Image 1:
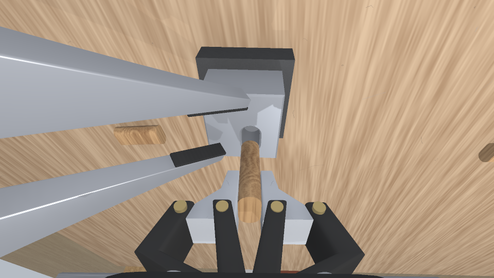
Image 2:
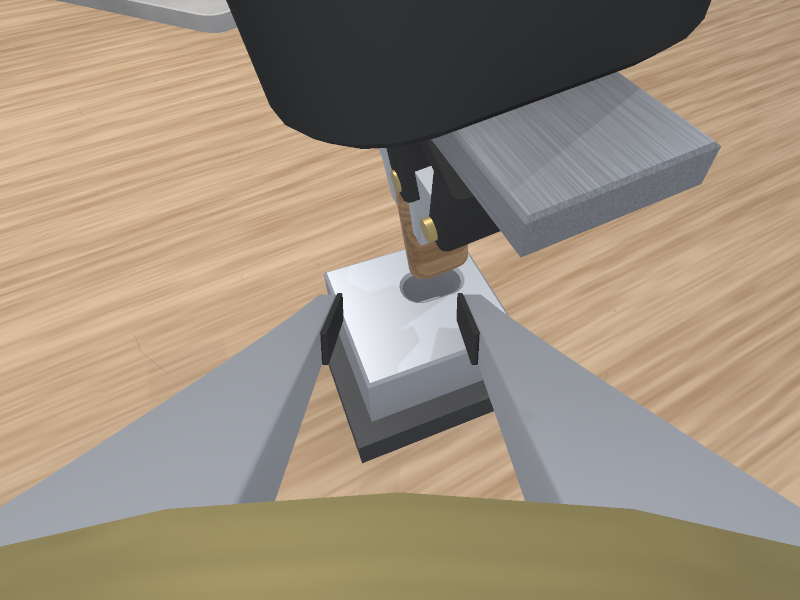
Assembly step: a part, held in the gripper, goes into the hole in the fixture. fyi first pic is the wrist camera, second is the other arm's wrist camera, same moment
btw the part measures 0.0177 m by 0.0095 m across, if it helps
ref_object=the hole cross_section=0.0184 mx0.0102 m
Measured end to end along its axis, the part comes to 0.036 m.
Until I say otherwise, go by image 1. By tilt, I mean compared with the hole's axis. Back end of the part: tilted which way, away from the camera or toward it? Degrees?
Toward the camera, 8°
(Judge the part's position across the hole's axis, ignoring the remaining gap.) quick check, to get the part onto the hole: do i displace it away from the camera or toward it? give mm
toward the camera, 1.4 mm
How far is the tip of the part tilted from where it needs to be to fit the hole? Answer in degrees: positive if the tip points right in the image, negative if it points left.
-2°
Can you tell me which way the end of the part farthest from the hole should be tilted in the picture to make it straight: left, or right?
Left
